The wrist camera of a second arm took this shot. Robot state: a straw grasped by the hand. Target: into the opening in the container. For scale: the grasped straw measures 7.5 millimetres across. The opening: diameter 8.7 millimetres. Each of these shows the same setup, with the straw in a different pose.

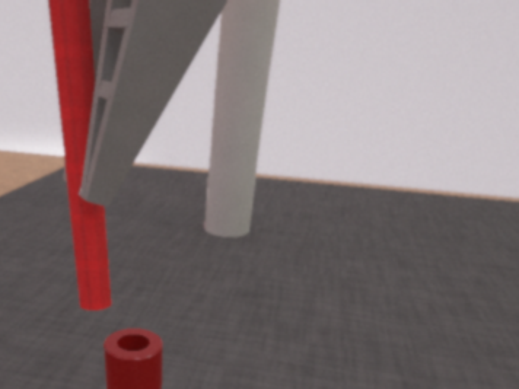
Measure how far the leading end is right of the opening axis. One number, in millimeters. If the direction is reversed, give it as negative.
-8.9
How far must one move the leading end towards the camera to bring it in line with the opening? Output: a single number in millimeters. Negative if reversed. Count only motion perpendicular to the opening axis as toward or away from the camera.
-2.6
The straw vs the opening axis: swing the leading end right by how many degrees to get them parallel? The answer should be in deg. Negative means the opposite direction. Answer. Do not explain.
-1
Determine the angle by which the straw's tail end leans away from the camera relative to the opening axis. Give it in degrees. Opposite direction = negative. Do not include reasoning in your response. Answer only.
6
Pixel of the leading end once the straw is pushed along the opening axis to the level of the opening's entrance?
(98, 349)

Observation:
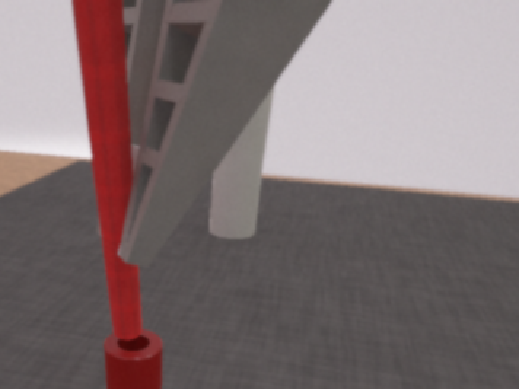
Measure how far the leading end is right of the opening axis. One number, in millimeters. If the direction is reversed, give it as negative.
-1.4
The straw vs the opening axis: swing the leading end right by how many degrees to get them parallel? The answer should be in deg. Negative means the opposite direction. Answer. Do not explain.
-2
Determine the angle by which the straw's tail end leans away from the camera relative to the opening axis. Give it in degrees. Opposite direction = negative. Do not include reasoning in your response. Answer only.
-16
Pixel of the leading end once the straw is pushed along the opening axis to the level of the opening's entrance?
(128, 342)

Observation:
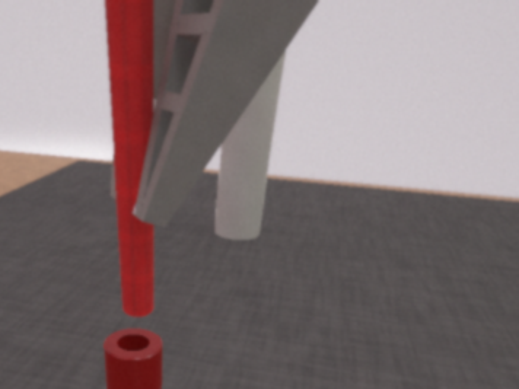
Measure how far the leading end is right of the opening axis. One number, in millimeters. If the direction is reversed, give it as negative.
1.4
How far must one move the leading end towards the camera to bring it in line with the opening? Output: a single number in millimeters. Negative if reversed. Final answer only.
-4.0
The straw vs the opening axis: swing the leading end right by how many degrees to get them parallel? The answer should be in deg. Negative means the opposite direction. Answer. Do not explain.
-1
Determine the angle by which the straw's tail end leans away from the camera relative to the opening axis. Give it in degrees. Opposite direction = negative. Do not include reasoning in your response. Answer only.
-12
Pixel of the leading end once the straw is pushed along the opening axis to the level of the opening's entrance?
(138, 350)

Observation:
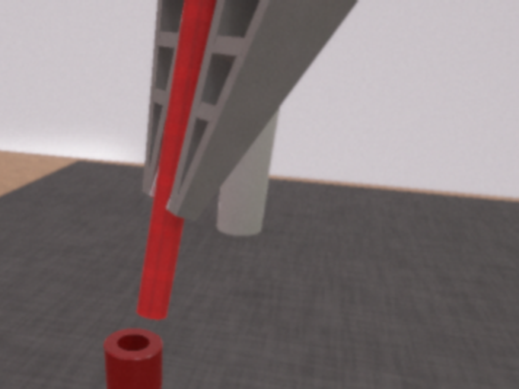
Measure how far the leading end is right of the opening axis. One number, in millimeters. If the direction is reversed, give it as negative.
4.7
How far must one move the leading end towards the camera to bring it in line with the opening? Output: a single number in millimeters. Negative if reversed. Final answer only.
-3.3
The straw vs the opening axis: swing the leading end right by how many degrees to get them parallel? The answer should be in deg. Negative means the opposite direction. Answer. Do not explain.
9
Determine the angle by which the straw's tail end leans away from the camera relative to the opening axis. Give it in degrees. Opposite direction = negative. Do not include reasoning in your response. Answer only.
9
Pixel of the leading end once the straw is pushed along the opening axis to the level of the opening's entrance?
(151, 349)
